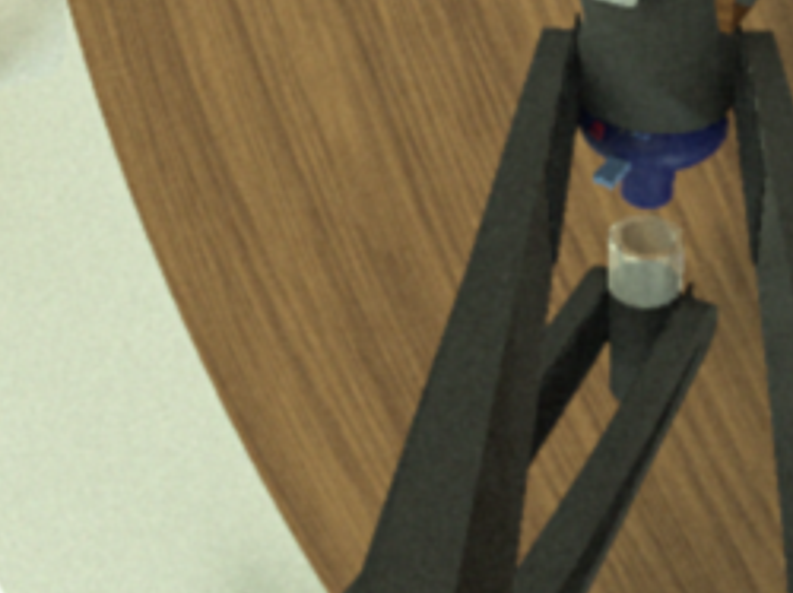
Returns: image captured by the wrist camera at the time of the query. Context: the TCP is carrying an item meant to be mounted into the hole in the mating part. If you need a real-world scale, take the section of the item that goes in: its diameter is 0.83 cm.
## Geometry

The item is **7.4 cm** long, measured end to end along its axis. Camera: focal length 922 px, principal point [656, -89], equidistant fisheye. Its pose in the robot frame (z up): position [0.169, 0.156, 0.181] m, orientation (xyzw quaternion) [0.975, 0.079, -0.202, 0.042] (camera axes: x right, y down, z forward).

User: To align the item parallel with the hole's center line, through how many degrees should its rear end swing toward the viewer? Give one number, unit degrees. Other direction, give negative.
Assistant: 0
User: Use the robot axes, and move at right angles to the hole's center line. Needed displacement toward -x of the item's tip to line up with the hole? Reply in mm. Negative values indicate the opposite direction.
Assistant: 0.5
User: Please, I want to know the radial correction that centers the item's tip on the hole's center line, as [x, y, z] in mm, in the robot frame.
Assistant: [-0.5, 0.4, -1.6]
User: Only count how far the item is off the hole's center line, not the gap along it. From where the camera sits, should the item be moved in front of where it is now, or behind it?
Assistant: behind
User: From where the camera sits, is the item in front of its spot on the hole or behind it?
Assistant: in front
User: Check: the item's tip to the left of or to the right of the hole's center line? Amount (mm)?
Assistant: 0.2 mm left
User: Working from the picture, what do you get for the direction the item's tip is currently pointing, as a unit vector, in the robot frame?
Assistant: [-0.04, -0.97, -0.24]
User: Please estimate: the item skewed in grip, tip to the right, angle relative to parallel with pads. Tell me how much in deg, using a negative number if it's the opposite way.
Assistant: -3
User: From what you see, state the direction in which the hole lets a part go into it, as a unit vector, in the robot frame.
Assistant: [0.00, -0.97, -0.26]
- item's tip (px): [646, 193]
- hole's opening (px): [646, 236]
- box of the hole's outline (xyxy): [619, 219, 673, 254]
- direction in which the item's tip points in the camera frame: [-0.07, 0.94, 0.35]
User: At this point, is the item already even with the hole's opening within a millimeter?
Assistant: no
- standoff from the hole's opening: 10.2 mm
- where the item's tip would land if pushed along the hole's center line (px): [645, 243]
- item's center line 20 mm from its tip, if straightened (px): [650, 84]
